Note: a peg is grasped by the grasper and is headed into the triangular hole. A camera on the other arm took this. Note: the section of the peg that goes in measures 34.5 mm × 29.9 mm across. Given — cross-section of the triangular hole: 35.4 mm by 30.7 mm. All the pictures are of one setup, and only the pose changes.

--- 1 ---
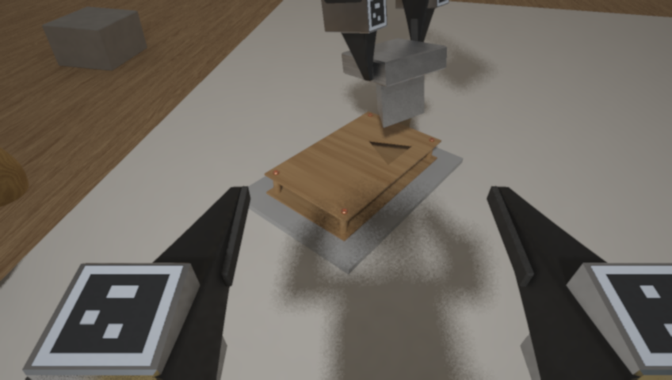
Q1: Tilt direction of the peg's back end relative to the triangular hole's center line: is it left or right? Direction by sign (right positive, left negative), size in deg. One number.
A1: -10
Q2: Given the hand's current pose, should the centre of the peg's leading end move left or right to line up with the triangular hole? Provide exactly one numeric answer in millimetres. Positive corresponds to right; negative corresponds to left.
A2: -0.3
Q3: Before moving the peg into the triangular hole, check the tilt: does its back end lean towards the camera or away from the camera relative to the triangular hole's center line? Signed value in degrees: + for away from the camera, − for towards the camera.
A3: 6
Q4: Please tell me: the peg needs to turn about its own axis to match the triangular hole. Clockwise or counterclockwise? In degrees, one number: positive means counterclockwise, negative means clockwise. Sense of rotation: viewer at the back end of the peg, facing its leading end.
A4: 19
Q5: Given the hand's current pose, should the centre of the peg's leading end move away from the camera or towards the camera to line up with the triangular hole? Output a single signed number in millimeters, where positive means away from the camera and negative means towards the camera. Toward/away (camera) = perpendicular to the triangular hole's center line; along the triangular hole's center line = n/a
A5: 2.3

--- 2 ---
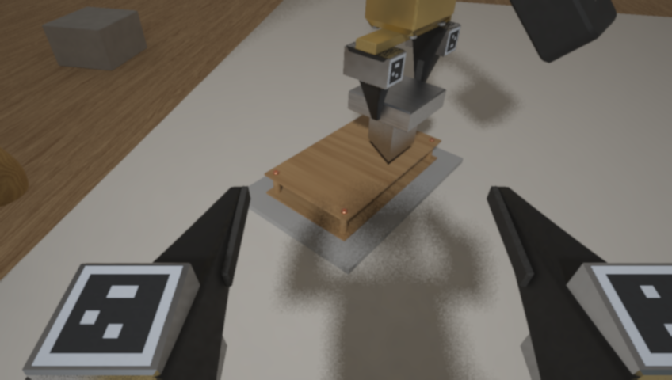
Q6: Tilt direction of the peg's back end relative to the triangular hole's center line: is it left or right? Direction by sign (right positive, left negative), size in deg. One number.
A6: 0
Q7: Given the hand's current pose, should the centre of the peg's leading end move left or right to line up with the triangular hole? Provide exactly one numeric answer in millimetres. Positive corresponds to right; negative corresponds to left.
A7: 0.0
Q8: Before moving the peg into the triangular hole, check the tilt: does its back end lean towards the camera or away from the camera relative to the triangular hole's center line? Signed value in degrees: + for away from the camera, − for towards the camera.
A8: 0
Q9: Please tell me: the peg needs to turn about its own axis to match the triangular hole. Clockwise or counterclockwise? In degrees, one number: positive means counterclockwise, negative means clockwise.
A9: 0
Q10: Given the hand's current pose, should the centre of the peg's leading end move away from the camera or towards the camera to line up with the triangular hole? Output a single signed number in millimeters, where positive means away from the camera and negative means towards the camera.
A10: 0.0

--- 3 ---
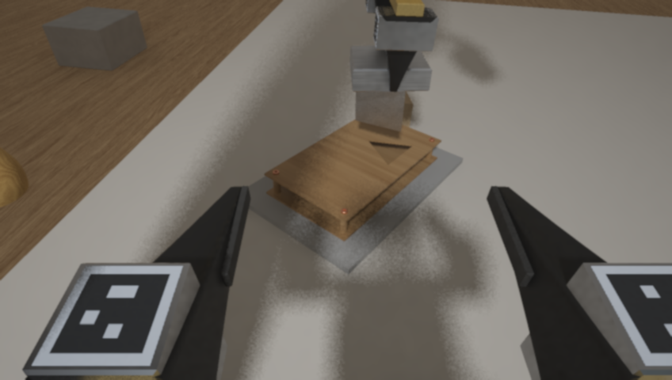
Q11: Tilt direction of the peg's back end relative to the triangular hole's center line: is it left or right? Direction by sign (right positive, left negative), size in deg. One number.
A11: -3
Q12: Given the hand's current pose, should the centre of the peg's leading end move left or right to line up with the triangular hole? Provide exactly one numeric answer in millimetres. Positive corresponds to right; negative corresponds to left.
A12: 7.1
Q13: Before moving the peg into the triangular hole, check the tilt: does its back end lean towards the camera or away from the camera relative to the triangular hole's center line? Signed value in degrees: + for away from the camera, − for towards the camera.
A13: 2
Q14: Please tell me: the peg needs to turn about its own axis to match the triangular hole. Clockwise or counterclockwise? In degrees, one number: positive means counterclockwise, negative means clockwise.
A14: -40
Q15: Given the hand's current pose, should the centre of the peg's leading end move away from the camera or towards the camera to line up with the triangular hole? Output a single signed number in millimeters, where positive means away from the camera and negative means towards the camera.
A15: -1.8

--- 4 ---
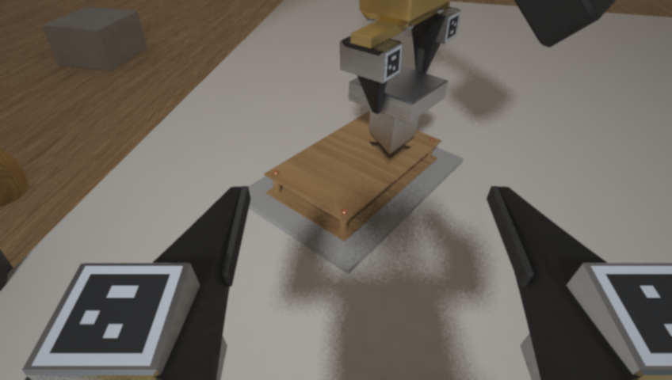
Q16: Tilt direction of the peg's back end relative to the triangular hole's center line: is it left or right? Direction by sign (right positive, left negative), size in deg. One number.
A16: 0
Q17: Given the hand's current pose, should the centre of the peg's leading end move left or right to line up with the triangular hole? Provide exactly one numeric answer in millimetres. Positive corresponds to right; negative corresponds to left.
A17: 0.1
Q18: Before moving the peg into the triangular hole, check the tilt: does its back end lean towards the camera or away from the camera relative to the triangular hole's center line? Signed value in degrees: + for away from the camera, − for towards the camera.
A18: 0
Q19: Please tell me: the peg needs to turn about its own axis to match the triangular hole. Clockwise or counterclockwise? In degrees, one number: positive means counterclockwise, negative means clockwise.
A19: 0
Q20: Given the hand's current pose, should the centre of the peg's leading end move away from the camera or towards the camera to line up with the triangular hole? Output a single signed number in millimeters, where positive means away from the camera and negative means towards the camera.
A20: 0.0

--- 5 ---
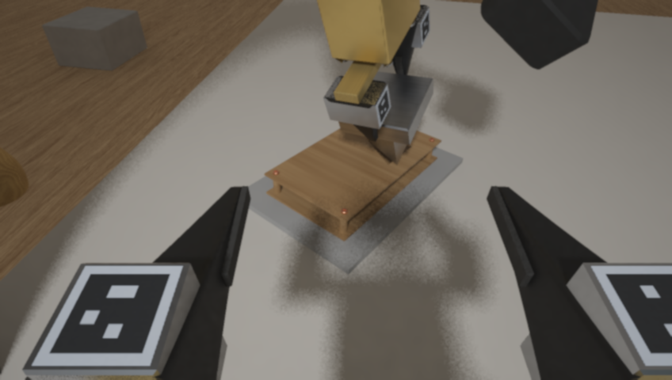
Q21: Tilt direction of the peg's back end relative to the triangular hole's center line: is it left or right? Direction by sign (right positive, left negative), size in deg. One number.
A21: -11
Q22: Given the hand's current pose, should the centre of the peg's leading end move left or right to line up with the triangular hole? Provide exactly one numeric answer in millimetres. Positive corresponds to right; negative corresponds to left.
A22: -1.4
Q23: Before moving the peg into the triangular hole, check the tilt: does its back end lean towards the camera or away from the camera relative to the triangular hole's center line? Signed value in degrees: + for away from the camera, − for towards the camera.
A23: -18
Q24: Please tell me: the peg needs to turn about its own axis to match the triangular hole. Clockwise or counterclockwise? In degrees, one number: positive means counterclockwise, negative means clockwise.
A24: -12
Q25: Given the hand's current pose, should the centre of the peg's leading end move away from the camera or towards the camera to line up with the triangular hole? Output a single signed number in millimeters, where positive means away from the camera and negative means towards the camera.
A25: 2.1

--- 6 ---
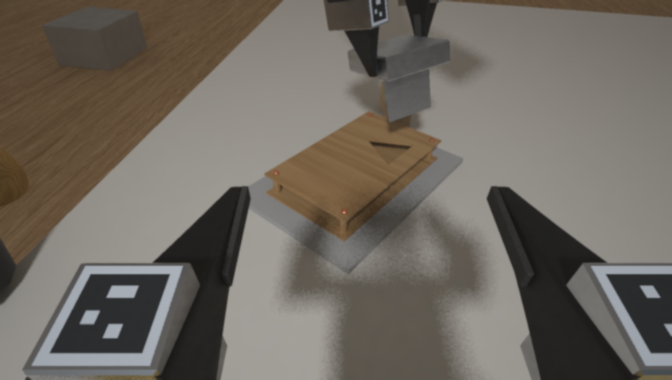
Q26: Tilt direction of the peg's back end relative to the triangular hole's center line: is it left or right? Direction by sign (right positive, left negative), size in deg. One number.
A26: -13
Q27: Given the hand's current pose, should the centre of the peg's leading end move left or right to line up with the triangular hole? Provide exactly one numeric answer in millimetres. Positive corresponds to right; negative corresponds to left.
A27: -4.5
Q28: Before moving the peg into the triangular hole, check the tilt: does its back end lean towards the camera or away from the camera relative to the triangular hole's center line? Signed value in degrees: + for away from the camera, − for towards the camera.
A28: 7
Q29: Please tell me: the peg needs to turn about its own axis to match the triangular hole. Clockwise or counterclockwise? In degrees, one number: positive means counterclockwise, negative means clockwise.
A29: 23
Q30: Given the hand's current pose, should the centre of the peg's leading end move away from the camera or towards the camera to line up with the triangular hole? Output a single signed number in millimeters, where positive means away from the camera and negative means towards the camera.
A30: -4.5

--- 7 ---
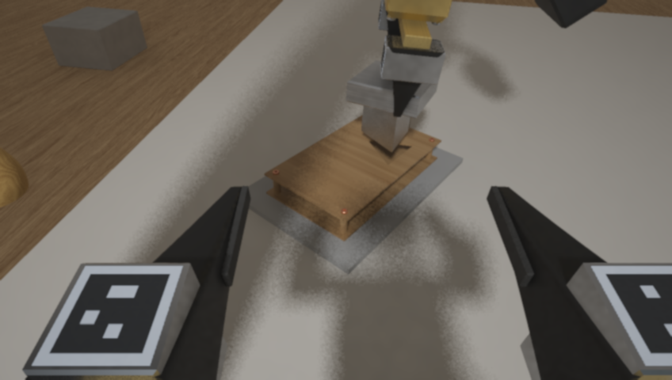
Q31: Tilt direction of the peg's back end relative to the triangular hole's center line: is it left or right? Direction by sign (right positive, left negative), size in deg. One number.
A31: 0
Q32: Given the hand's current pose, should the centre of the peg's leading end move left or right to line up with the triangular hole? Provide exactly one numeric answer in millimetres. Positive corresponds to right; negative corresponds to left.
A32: 3.2
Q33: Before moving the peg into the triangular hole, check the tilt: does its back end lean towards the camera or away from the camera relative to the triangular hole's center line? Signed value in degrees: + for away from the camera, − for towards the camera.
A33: 2
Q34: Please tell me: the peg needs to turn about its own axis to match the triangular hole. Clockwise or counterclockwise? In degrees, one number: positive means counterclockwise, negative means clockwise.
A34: -13
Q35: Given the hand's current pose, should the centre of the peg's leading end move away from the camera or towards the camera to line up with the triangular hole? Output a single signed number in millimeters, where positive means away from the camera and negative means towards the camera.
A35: 3.0

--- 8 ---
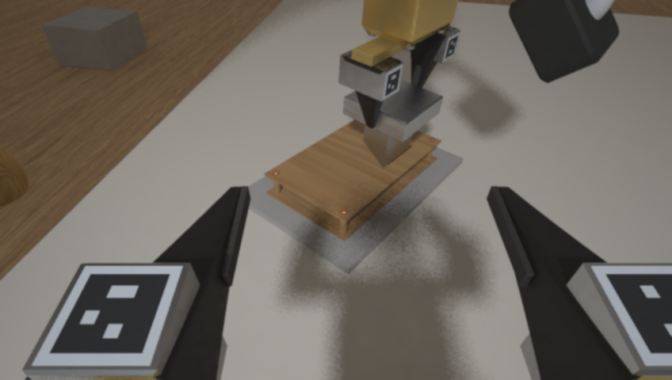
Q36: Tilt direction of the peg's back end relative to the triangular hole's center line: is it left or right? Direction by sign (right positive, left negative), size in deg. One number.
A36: 2
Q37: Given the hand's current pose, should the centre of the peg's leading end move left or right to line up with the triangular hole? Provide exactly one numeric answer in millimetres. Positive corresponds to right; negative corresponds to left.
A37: 3.1
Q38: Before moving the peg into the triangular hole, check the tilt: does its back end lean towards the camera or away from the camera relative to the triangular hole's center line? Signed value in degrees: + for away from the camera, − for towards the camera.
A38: -3
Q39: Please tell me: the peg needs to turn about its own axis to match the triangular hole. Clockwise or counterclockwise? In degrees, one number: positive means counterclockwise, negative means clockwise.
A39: 0
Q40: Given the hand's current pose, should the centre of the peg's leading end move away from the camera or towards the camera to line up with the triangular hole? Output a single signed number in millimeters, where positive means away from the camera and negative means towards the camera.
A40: 5.3
